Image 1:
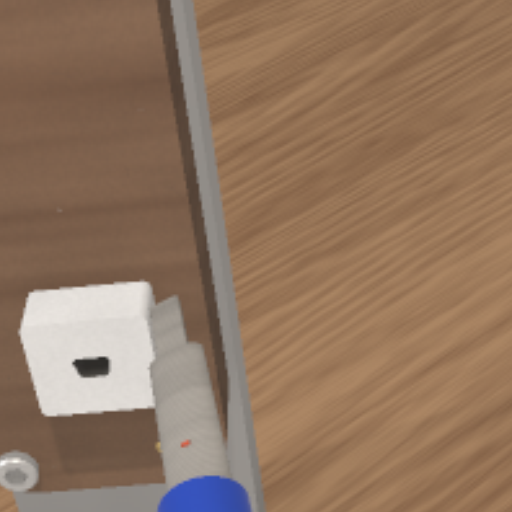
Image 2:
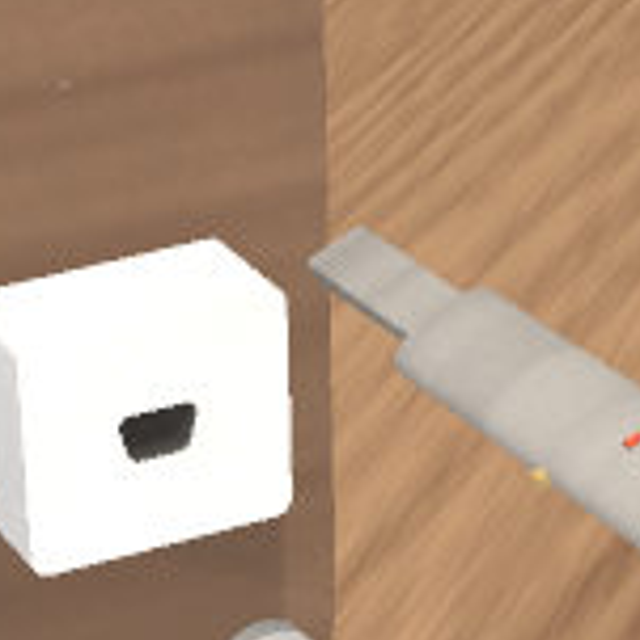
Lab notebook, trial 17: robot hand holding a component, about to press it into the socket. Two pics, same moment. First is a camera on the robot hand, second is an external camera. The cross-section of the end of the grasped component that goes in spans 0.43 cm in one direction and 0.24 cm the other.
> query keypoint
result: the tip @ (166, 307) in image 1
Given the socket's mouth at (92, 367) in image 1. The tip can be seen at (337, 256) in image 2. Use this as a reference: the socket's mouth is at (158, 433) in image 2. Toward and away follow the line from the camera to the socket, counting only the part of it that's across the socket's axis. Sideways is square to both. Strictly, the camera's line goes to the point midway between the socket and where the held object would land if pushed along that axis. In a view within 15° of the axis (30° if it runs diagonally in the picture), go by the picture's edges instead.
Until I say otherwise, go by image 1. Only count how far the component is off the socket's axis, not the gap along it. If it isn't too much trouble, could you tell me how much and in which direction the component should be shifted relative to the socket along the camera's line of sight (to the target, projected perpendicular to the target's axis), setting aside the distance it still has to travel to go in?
12.2 mm away from the camera

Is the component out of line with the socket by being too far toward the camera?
Yes

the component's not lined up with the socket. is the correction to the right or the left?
to the left

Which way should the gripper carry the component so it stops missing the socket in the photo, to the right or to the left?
It should carry it to the left.

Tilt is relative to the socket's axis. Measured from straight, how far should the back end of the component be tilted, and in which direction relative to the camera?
3.2°, toward the camera

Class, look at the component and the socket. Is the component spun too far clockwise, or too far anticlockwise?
anticlockwise
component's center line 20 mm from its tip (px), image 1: (185, 409)
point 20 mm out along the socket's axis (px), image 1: (77, 461)
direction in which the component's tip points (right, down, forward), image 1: [-0.15, -0.72, 0.68]
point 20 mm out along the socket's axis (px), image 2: (308, 575)
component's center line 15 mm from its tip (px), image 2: (493, 364)
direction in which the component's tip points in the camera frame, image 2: [-0.52, -0.49, 0.70]
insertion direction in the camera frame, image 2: [-0.38, -0.45, 0.81]
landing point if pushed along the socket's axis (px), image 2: (331, 252)
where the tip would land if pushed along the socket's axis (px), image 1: (167, 303)
